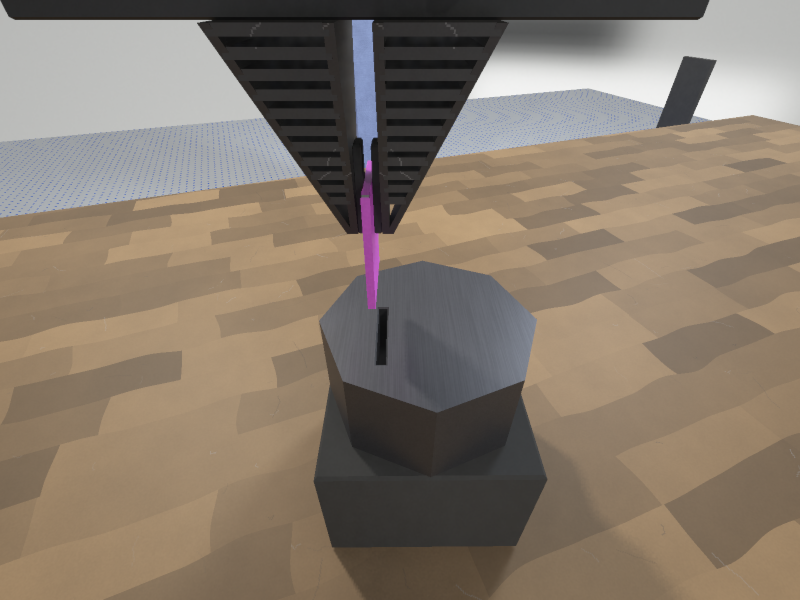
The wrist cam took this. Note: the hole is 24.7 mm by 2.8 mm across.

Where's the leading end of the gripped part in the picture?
(374, 283)
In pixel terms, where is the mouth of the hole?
(382, 333)
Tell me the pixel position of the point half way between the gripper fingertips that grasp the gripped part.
(371, 228)
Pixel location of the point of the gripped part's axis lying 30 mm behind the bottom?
(368, 184)
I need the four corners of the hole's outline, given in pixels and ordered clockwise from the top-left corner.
(378, 308), (387, 308), (385, 364), (375, 364)
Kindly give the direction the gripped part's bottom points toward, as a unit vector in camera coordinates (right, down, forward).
[0.00, 0.78, 0.62]
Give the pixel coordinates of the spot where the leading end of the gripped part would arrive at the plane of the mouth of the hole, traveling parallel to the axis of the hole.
(376, 321)
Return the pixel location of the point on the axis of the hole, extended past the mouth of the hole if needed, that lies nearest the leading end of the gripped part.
(380, 295)
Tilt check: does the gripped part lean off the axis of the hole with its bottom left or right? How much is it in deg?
0°
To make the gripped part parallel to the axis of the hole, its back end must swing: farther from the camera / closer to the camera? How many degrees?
0°
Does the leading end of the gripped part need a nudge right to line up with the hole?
Yes
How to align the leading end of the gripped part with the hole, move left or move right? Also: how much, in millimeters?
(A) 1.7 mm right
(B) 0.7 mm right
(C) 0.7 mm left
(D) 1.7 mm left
A
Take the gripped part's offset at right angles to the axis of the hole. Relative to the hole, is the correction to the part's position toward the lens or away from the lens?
Toward the lens
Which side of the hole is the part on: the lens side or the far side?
the far side
